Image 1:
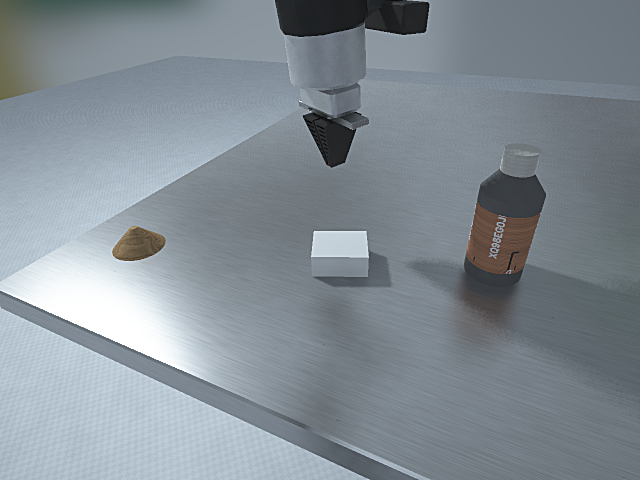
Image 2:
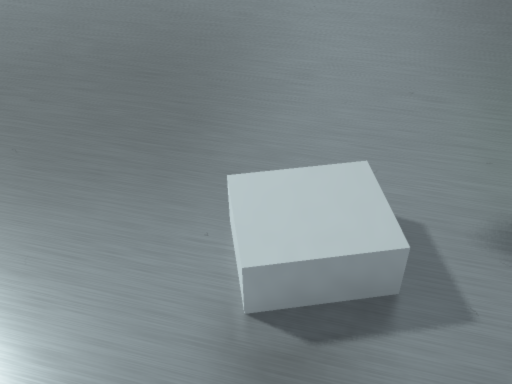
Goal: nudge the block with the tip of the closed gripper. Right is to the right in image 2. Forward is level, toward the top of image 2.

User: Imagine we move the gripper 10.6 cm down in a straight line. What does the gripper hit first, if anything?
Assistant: The table
